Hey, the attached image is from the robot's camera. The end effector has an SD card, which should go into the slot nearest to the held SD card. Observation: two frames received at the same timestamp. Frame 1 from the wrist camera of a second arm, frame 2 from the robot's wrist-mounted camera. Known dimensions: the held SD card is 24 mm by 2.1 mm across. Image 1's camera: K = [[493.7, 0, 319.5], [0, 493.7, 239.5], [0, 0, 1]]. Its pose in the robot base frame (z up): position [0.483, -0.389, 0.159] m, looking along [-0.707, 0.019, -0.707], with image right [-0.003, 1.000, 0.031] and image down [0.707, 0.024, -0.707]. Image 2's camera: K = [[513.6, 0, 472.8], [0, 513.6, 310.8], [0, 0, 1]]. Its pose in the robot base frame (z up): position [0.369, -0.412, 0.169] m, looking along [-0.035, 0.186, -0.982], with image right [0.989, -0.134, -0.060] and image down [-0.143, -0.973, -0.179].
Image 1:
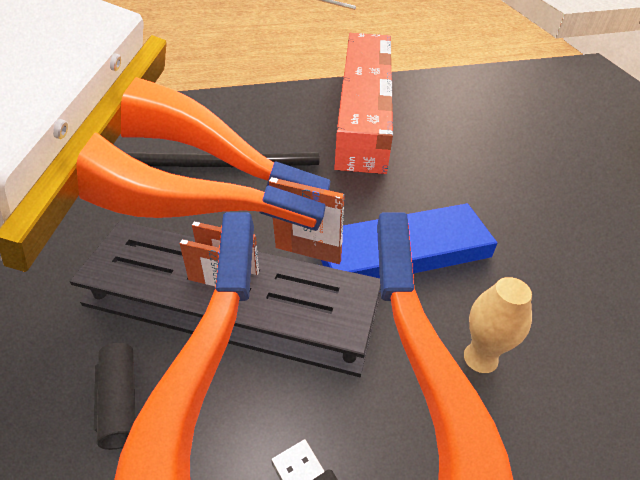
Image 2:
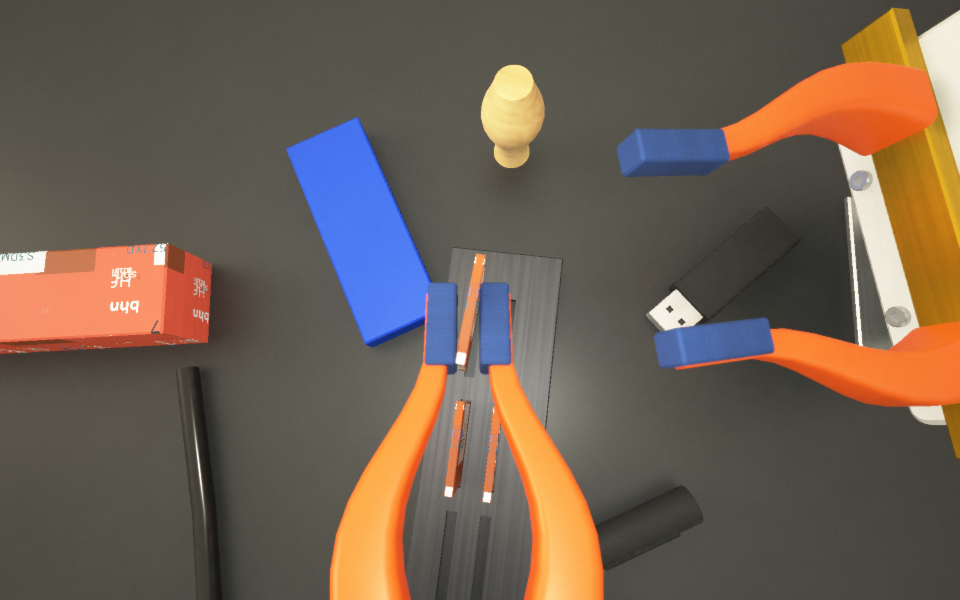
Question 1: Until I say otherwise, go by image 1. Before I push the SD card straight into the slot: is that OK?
No. Swing the SD card's tail end 3° to the far side, pivoting on its bottom. Turn it 4° counterclockwise, as seen from its tail end. Then push it straight in.

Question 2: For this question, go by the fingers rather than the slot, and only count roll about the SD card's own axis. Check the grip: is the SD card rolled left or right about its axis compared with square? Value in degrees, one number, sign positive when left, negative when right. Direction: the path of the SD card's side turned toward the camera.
11
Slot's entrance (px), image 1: (306, 283)
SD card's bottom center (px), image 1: (308, 254)
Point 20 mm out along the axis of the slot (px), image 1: (307, 246)
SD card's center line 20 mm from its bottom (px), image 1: (306, 214)
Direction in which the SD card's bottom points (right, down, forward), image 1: [0.00, 0.67, 0.75]
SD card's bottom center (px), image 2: (471, 327)
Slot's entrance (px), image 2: (474, 336)
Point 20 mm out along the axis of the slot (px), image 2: (470, 326)
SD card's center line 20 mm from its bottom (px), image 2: (470, 316)
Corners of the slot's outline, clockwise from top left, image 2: (474, 295), (484, 296), (474, 377), (464, 376)
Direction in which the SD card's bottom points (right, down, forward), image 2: [0.00, 0.15, 0.99]
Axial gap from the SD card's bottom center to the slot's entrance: 16.0 mm
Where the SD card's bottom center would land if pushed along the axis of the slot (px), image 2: (474, 335)
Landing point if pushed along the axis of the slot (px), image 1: (307, 283)

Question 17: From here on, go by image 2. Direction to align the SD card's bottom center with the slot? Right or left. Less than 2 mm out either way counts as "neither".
neither
